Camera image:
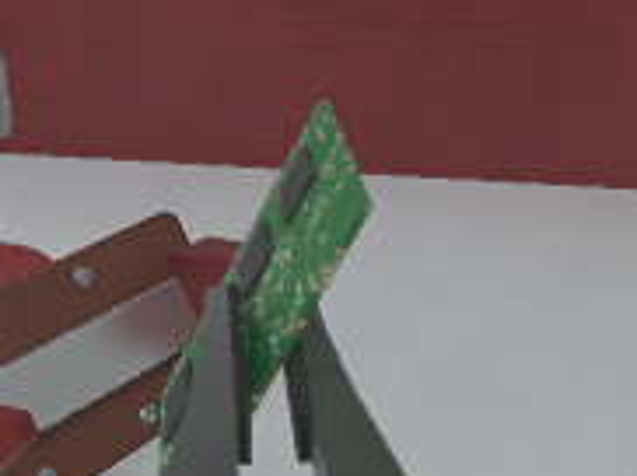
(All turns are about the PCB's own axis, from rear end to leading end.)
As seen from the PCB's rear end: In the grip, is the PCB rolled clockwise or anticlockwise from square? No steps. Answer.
Clockwise
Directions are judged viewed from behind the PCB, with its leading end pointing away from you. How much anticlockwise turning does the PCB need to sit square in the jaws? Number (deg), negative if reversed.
29
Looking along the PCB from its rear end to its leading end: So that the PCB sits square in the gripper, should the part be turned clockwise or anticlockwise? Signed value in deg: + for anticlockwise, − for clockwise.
29
